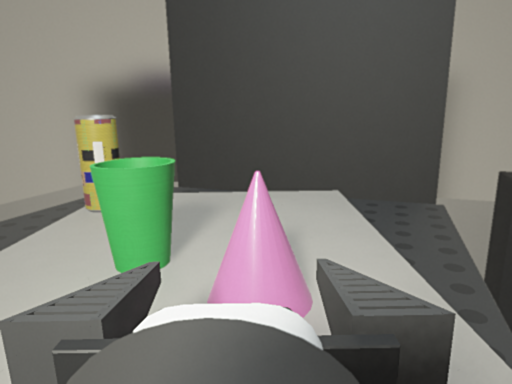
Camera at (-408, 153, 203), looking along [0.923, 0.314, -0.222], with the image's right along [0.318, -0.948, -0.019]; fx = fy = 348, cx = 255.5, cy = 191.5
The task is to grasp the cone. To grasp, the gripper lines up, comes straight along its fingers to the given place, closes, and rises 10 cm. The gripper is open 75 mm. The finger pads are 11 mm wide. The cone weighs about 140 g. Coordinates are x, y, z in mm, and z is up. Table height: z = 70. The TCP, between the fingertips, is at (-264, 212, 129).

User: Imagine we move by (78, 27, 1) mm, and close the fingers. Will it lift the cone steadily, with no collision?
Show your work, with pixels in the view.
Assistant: Open fingertips: (189, 218) and (294, 217)
Their height above the table: 61 mm
Way in: clear.
The fingers overlap it by 21 mm from their tips.
Width at the pads: 33 mm
Once gripped, the pads press on it about 20° from head-on.
Weight: about 140 g
Center of mass: (259, 267)
The pads can hold that.
Answer: Yes
